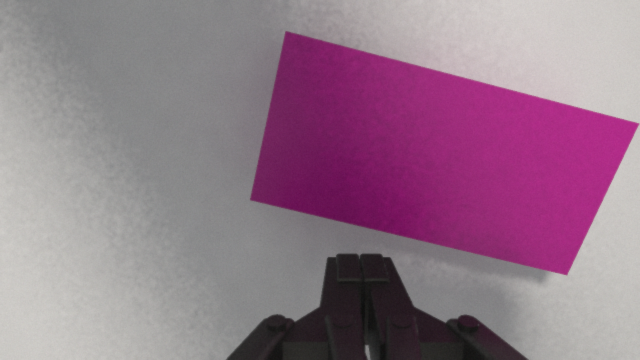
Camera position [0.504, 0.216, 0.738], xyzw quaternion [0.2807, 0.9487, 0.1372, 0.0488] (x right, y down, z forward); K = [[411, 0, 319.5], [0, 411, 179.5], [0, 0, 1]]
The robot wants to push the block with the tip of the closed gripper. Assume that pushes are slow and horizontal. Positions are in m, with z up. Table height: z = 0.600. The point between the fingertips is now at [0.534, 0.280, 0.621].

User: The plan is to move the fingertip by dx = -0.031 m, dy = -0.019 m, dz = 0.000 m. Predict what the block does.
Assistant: It slides along with almost no turn.

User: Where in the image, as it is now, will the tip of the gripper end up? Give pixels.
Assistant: [413, 187]

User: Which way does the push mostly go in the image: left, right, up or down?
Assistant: up

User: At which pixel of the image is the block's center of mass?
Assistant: [426, 151]

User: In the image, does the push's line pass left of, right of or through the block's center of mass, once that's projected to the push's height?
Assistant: Through it

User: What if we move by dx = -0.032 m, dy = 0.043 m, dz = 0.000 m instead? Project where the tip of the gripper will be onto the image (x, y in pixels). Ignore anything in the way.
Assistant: [509, 334]

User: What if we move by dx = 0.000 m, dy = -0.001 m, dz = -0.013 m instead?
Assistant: [353, 261]
